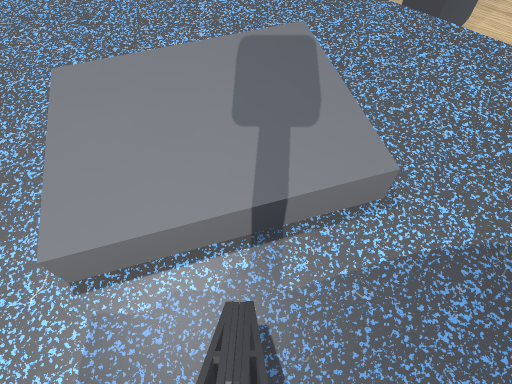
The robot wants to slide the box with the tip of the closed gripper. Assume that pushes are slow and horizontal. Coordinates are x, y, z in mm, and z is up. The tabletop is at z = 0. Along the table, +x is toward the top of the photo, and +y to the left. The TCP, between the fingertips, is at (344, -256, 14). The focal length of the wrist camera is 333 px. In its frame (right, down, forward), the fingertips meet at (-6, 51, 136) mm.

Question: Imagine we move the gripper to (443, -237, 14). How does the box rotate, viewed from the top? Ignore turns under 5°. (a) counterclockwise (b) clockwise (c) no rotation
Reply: c

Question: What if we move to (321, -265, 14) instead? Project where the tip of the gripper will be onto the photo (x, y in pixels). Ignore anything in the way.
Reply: (262, 381)
